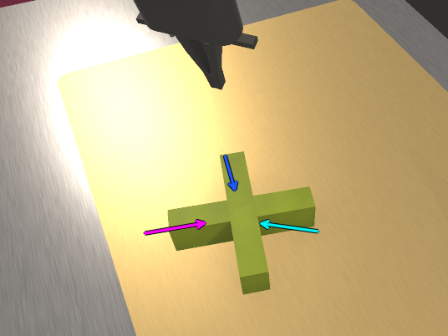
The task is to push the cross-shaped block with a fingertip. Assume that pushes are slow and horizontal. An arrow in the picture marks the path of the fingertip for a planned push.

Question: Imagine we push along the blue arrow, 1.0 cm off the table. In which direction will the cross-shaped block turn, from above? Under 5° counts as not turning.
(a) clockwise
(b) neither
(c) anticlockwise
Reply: b
